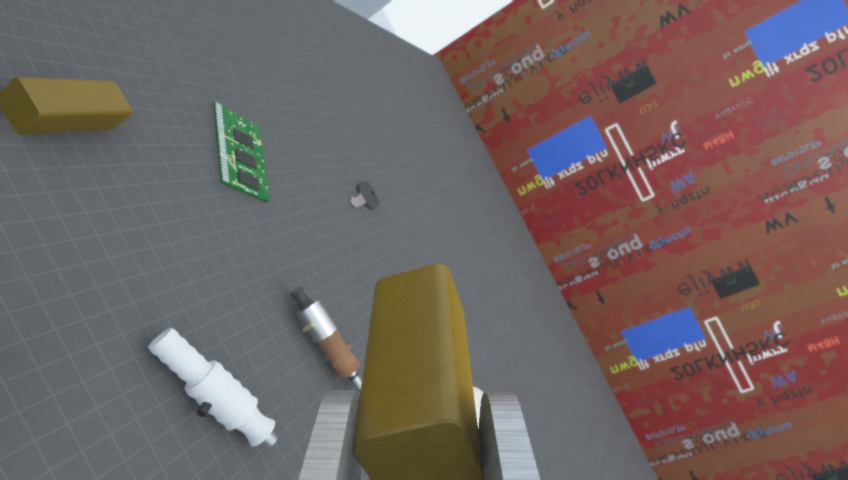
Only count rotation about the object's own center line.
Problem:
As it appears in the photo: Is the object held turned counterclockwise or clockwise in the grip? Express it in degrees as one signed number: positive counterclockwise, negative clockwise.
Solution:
18
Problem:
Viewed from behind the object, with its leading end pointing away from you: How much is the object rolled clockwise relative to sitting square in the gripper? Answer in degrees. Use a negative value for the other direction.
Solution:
-18
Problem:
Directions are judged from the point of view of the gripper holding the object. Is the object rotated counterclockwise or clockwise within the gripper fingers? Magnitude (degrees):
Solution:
counterclockwise, 18°
